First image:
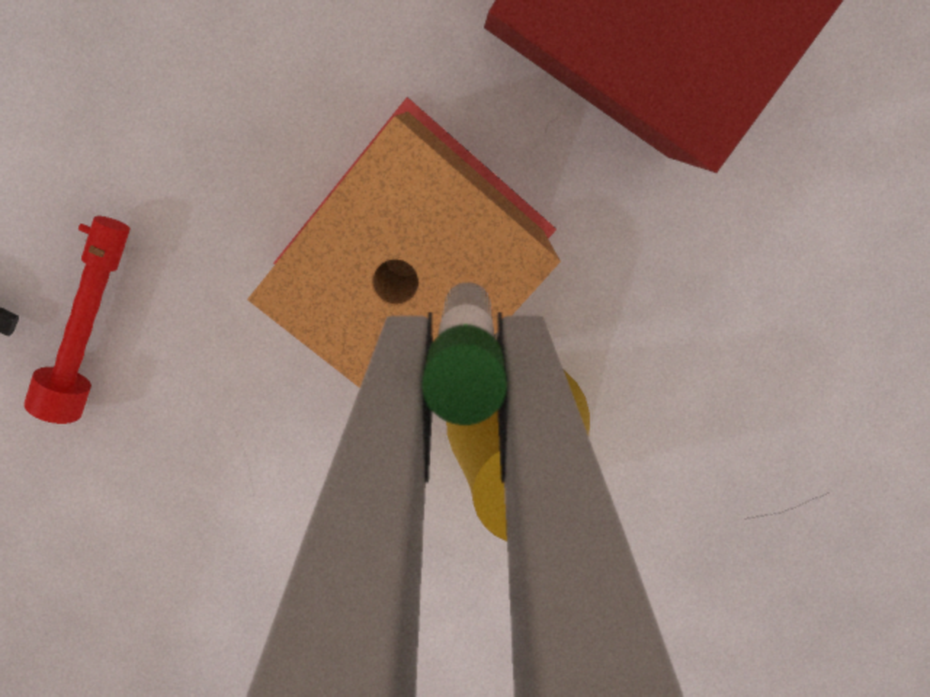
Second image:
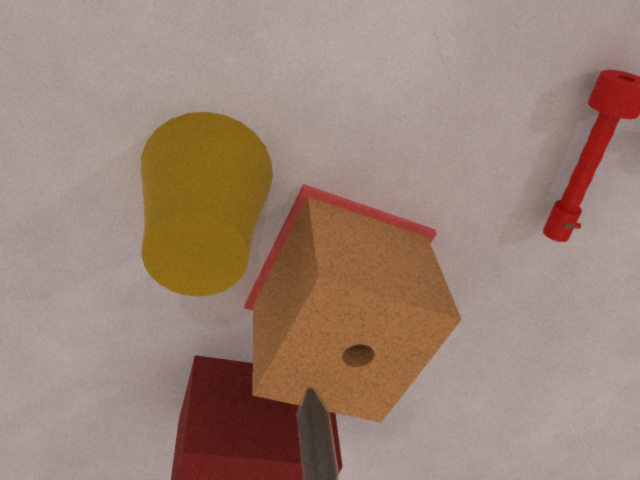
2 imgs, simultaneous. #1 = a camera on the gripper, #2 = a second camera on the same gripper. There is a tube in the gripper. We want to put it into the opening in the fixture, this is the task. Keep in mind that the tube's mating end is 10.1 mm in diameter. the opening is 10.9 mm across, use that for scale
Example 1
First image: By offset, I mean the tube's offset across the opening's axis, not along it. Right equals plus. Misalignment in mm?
17 mm

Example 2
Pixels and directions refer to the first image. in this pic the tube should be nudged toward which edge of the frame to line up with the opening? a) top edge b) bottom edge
a

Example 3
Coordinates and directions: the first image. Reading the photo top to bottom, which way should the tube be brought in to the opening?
Toward the top

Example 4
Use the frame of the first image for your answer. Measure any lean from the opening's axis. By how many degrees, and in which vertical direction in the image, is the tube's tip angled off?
3° down

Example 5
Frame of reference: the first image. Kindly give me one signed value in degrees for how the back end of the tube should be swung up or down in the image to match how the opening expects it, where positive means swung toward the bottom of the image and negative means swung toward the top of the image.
+3°

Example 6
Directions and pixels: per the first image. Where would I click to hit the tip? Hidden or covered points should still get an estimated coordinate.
x=467, y=297

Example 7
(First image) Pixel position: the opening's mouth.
x=395, y=282

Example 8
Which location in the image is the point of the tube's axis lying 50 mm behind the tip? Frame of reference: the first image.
x=465, y=350

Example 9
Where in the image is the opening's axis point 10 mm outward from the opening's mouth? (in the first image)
x=392, y=291

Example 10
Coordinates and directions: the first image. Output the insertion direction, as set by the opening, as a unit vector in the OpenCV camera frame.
[0.00, -0.30, 0.95]

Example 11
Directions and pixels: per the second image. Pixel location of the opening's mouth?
x=358, y=356

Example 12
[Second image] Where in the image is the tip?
x=309, y=388

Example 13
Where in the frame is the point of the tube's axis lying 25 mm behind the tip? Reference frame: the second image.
x=318, y=460

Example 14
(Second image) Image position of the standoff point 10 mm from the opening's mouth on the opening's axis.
x=363, y=380

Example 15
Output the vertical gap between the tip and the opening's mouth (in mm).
9 mm

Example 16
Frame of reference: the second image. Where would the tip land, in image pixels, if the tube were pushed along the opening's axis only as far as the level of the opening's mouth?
x=307, y=367

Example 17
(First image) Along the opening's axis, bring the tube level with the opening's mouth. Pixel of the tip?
x=467, y=288
